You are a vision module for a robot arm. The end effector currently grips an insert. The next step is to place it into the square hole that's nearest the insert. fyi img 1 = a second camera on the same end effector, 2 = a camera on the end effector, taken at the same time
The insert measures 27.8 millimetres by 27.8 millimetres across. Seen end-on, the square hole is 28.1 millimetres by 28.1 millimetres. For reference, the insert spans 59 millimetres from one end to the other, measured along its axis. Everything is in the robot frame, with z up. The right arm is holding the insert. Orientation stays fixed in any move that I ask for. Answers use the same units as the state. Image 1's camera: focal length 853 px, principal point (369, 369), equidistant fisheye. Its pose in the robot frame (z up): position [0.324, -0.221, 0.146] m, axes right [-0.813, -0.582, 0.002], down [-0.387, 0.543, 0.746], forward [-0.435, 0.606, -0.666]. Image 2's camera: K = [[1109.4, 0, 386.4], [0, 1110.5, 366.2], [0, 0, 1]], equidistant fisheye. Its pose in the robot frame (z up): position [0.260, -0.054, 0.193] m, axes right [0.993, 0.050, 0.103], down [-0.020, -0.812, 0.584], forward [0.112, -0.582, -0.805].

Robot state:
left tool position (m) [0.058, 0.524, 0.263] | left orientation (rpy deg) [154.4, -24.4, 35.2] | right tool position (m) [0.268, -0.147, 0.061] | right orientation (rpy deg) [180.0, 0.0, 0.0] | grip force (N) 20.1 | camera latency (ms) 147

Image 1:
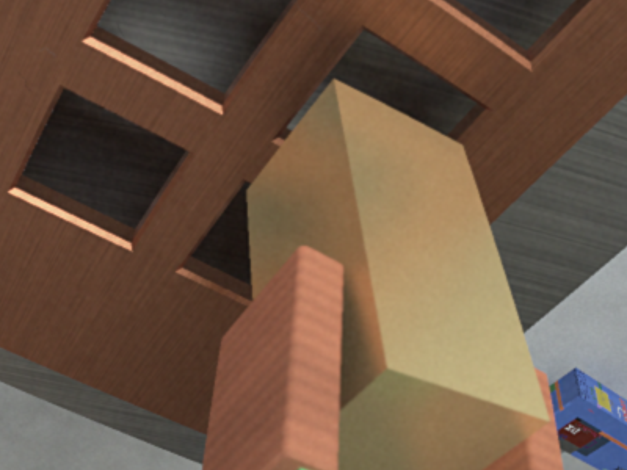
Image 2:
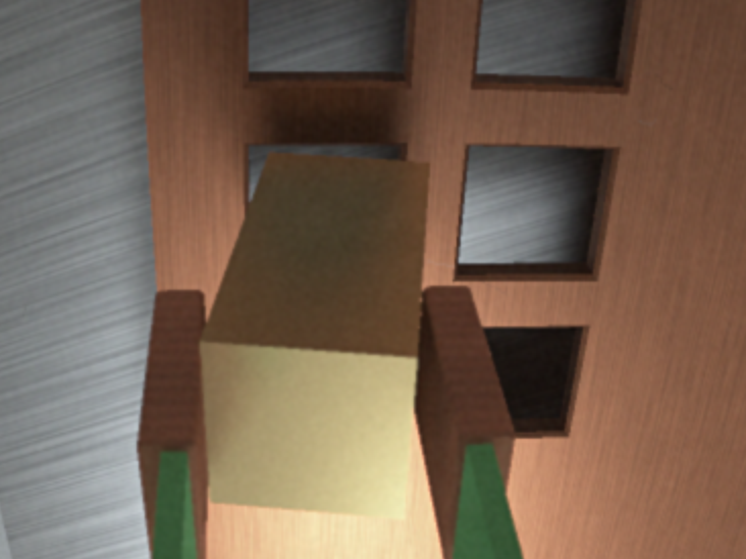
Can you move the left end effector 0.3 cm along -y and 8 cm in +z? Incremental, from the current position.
[0.000, -0.003, 0.080]
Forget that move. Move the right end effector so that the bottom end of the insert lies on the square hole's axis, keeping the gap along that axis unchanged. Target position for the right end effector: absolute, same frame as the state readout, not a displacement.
[0.265, -0.151, 0.061]
